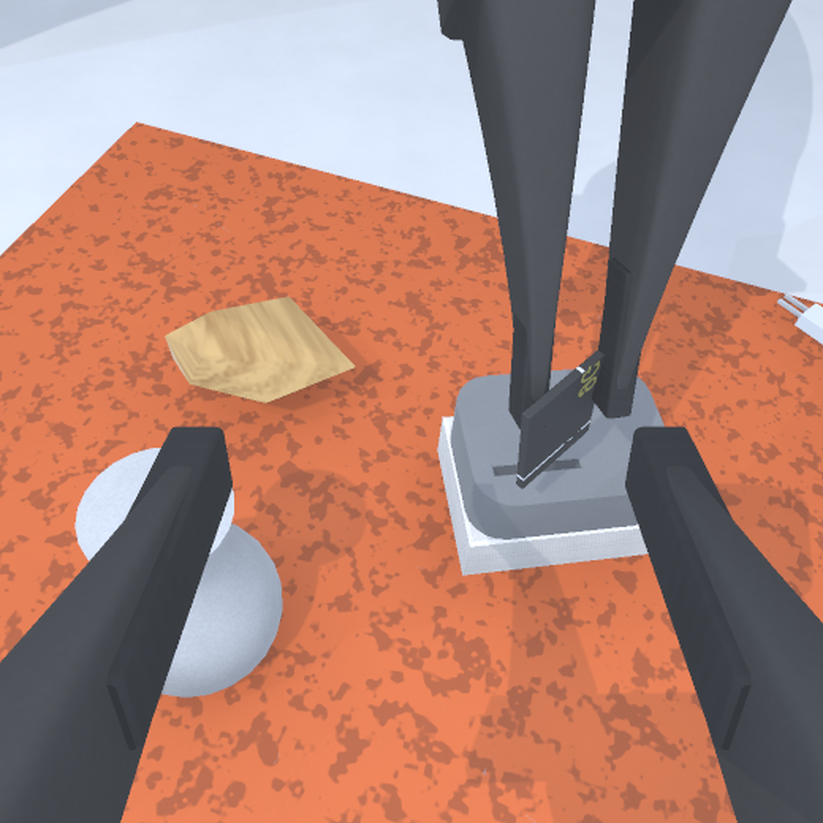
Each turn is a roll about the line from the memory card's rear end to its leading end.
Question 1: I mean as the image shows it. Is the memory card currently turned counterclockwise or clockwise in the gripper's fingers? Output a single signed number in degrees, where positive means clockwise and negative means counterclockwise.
-30
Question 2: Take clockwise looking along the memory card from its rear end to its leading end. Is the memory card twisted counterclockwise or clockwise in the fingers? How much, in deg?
30 deg counterclockwise
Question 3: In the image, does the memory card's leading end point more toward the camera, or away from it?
Away
